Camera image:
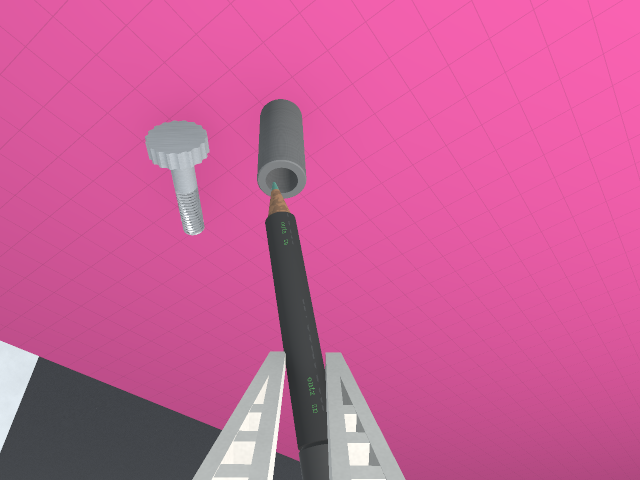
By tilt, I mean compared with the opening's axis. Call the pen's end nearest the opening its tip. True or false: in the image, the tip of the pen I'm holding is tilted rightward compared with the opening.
False

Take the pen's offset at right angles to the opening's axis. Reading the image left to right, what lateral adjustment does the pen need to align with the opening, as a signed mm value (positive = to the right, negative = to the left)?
+2.8 mm

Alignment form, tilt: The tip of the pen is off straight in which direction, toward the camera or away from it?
The tip is off straight by 9° toward the camera.

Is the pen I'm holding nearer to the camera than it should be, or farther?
It's farther than it should be.

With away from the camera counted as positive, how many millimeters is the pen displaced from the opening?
0.8 mm
